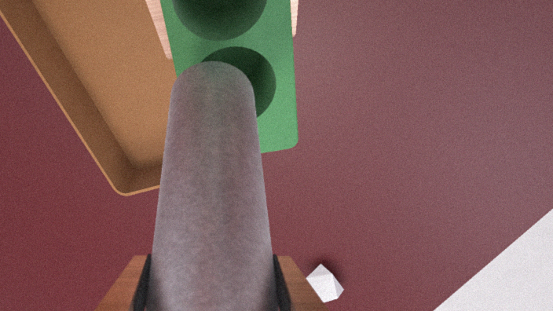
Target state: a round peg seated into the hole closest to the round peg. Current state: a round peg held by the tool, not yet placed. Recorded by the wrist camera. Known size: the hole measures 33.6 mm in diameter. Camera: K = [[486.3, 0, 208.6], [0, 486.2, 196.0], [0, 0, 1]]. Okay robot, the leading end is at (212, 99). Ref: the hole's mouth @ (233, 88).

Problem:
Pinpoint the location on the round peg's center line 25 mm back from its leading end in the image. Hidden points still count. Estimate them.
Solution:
(212, 142)
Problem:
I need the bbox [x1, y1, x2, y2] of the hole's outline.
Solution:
[190, 46, 276, 125]
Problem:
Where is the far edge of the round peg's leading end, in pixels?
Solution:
(218, 132)
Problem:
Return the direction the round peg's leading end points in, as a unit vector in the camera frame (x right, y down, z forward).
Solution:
[0.01, -0.69, 0.73]
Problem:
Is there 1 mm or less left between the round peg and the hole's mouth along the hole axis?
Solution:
No
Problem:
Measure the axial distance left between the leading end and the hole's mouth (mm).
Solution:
18.8 mm
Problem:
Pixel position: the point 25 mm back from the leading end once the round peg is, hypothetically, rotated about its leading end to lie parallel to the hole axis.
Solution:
(216, 136)
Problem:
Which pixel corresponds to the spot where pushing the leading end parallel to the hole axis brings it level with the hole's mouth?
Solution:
(209, 76)
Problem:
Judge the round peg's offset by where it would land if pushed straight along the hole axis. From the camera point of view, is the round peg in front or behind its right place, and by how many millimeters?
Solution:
In front, 6.6 mm
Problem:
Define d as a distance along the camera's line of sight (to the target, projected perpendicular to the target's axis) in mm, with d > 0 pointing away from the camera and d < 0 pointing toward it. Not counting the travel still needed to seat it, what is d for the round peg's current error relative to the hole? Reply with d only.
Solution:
-6.6
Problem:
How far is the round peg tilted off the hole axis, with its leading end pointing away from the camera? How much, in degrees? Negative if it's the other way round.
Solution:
-4
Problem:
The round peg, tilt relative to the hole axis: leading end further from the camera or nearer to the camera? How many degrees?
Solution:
Nearer, 4°
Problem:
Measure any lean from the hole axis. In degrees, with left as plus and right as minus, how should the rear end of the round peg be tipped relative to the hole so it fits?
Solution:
-4°
